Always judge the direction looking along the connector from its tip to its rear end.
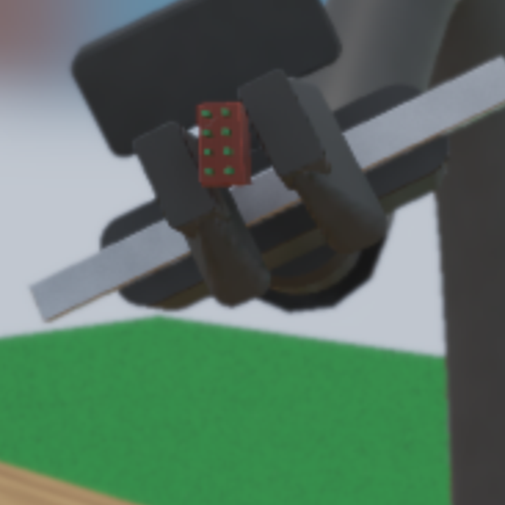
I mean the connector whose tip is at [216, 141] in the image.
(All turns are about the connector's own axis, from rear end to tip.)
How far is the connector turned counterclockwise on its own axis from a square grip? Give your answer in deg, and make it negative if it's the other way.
-23
